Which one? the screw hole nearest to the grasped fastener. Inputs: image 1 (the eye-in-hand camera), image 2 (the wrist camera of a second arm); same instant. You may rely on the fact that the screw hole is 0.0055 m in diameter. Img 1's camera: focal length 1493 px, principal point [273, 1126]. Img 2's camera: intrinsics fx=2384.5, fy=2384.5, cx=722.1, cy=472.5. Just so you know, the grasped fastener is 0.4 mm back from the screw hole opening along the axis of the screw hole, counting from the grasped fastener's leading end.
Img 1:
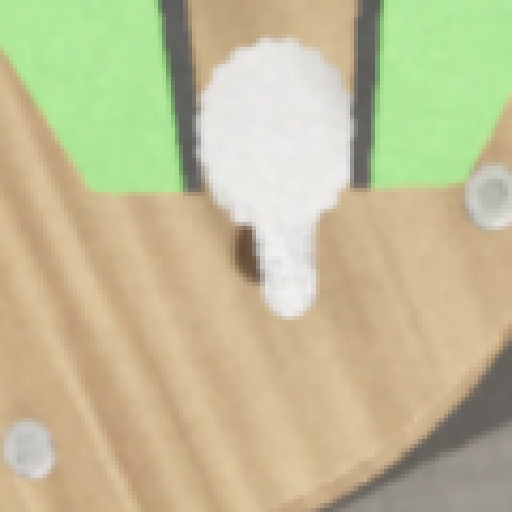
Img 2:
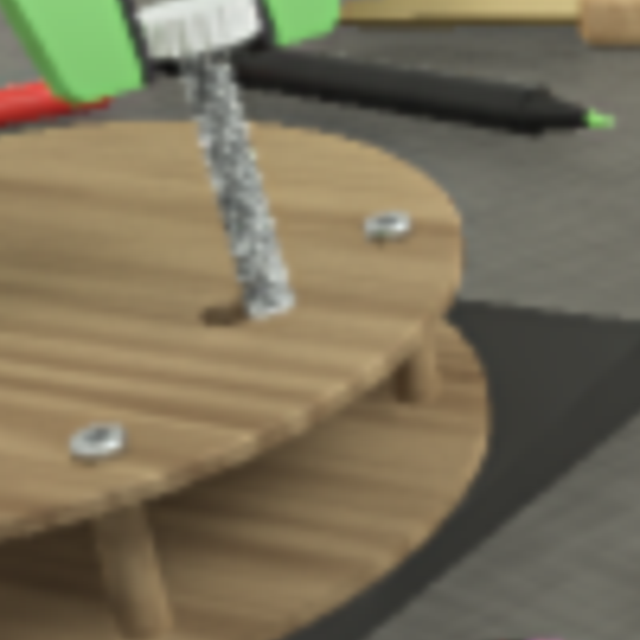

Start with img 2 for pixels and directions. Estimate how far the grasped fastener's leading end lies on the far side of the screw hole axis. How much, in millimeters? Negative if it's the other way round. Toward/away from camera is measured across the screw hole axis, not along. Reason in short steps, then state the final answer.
Img 2: tip at [270, 309], screw hole at [230, 312]
Img 1: tip at [290, 289], screw hole at [262, 248]
Let g be the gap along the axis, d the offset away from img 2's camera, and s the offset to the right in img 2
s ≈ 3.9 mm
In img 2 it looks -0.5 mm out along the axis: 0.92 g + 0.4 d = -0.5
In img 1 it looks -3.9 mm out along the axis: 0.23 g + 0.75 d - 0.62 s = -3.9
Solving: g = 0.4 mm, d = -2.1 mm
Answer: -2.1
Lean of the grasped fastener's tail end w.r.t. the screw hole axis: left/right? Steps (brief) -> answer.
Tip at [270, 309]
30 mm back along its center line: [191, 16]
If it were straight, that would be at [211, 22]
The difference has a component of 18.2 px left
At about 10.69 px/mm, that's 18.2 / 10.69 = 1.7 mm
Its tail end leans asin(1.7 / 30) = 3° that way, so its tip points right
Answer: Left
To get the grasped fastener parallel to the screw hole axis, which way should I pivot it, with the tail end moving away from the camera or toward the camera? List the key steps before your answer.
If it were straight, the grasped fastener would be seen about 66° from end-on
It's seen about 74° from end-on
Its tail end leans 74 - 66 = 8° away from the camera, so its tip points toward the camera
Answer: Toward
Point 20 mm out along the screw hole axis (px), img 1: [247, 186]
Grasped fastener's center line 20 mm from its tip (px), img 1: [281, 193]
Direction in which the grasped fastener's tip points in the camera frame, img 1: [0.05, -0.16, 0.99]
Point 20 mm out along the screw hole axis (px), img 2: [190, 126]
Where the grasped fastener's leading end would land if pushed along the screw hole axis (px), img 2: [271, 313]
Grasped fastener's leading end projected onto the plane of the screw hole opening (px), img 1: [290, 290]
